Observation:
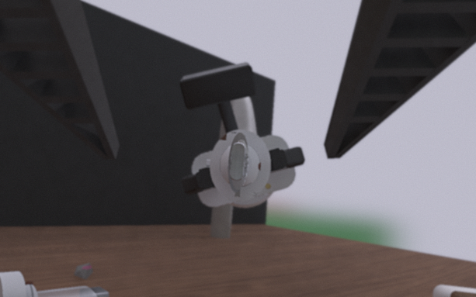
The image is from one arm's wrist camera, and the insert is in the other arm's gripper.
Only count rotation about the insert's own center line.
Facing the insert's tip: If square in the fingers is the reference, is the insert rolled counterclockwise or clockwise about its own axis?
Clockwise
